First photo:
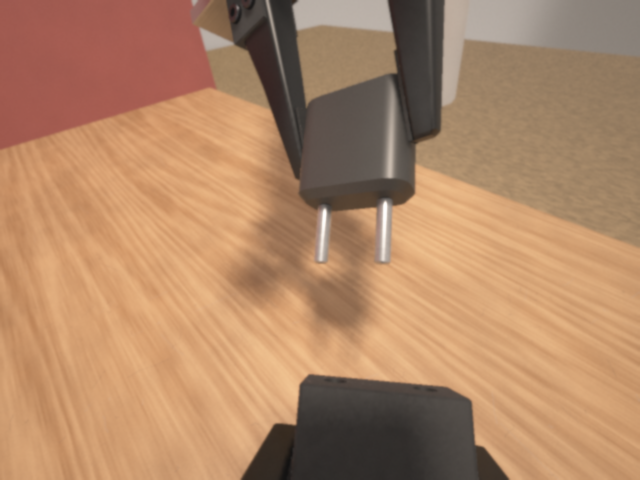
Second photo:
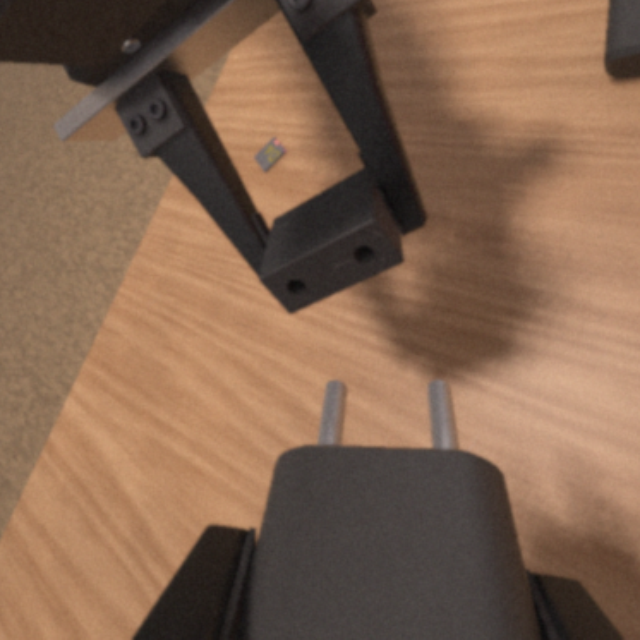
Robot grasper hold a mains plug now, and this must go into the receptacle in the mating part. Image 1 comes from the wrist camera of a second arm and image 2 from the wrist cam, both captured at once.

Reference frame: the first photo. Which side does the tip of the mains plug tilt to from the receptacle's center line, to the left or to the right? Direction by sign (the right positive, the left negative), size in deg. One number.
-1.3
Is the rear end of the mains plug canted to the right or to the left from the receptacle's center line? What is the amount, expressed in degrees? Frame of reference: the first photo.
1.3° right
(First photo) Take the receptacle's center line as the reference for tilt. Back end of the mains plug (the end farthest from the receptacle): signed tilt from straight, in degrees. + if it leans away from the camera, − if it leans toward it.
-6.0°
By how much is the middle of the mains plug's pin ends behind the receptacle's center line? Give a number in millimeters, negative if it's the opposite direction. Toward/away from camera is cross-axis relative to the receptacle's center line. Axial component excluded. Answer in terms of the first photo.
10.0
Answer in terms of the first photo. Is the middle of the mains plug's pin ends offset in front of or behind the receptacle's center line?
Behind
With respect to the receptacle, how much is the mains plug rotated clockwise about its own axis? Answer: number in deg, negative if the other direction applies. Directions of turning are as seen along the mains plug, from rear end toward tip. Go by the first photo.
24.5
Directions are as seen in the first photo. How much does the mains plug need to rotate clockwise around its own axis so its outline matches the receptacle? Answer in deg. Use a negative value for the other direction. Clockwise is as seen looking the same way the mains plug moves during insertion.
-24.5
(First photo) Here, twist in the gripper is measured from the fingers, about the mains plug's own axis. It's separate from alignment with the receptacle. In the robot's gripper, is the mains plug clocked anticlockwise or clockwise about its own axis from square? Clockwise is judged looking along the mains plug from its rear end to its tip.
Anticlockwise
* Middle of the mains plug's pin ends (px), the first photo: (349, 263)
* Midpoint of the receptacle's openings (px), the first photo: (379, 384)
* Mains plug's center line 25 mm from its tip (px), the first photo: (354, 181)
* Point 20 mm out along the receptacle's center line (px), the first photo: (380, 291)
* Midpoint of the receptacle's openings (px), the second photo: (328, 271)
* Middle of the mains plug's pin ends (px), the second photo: (386, 386)
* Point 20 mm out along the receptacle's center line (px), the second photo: (325, 332)
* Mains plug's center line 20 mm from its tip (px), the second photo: (385, 484)
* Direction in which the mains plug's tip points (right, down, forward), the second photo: [0.19, -0.47, 0.86]
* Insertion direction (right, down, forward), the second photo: [0.11, -0.54, 0.83]
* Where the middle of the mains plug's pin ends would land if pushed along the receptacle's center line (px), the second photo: (378, 288)
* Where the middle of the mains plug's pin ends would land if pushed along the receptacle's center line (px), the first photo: (345, 374)
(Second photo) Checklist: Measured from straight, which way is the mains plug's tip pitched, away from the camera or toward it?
The tip is pitched 4.7° away from the camera.
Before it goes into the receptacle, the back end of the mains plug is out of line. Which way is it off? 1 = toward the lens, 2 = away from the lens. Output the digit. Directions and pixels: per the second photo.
1
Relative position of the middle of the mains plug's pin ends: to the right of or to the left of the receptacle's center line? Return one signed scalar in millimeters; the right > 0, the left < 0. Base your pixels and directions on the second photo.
11.7
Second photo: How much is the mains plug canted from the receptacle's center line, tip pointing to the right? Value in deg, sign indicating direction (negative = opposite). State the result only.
4.0
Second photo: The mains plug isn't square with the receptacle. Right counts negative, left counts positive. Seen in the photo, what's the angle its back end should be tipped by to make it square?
-4.0°
